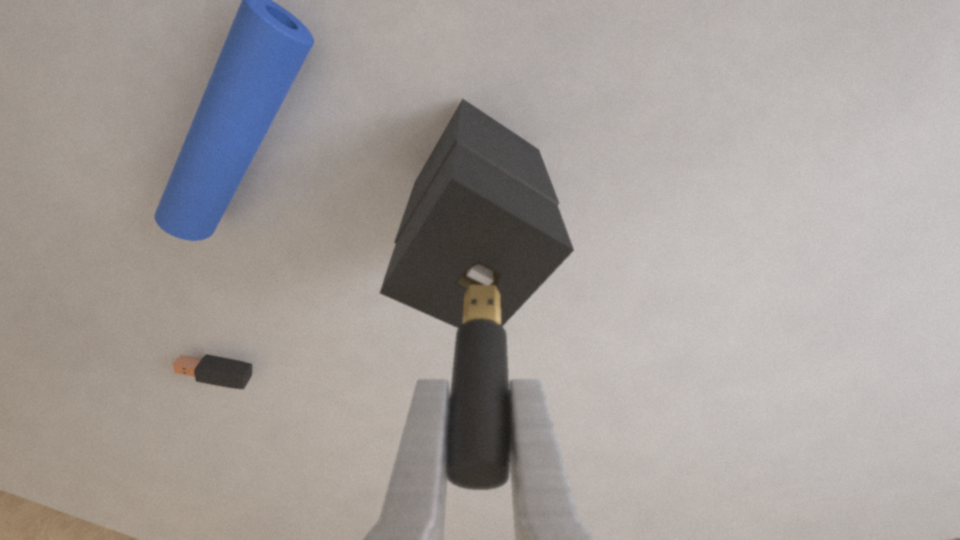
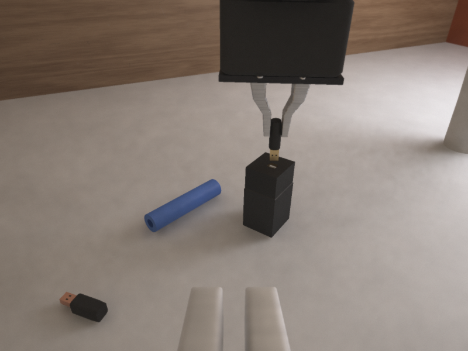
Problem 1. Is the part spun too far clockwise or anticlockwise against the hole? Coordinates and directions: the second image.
anticlockwise

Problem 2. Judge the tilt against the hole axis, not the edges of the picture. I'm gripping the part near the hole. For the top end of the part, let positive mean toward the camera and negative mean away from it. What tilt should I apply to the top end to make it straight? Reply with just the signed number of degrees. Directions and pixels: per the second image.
-2

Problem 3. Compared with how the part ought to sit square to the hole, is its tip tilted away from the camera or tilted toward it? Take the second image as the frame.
Away from the camera

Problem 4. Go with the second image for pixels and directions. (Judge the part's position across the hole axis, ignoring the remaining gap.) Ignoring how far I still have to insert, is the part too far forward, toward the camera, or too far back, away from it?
It's too far back.

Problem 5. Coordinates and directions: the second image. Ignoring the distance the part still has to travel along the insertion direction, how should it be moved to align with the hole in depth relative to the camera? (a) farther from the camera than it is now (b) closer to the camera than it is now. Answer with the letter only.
b
